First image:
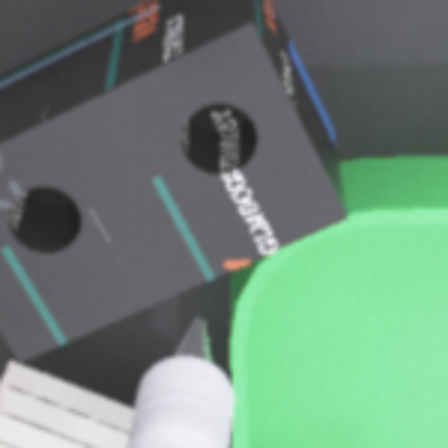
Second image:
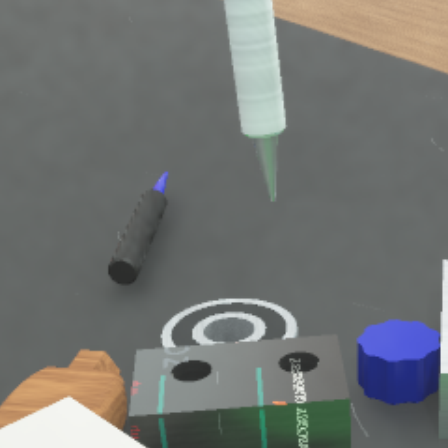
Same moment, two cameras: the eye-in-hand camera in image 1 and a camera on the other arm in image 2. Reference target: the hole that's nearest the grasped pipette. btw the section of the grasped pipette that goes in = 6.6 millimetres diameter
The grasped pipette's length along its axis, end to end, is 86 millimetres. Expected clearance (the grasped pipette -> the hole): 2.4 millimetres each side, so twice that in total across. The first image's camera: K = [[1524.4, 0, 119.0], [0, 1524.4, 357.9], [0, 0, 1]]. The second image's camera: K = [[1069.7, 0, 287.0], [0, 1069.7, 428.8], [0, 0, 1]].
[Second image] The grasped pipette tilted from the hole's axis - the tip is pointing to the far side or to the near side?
near side
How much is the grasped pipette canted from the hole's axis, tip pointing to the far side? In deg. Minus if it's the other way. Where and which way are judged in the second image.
-2.4
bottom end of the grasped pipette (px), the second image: (273, 201)
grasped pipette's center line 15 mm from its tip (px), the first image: (188, 383)
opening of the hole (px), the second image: (299, 362)
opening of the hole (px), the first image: (219, 139)
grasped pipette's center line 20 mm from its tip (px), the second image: (263, 121)
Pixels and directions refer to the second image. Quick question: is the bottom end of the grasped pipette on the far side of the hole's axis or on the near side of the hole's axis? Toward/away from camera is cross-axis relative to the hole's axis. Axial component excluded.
near side
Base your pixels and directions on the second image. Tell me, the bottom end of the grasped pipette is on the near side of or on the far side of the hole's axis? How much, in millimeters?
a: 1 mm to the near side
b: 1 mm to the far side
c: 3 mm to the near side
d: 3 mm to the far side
c
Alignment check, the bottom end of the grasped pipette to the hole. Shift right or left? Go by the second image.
right
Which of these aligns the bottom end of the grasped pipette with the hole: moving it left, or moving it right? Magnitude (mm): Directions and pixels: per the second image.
4 mm right
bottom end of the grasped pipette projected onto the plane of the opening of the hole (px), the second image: (284, 368)
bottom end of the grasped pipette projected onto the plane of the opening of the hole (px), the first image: (201, 166)
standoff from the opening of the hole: 49 mm
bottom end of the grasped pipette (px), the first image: (198, 322)
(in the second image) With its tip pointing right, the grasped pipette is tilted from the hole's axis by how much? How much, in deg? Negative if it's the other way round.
3.1
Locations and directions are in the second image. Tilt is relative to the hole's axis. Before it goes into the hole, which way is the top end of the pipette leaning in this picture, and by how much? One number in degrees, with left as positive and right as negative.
3.1°
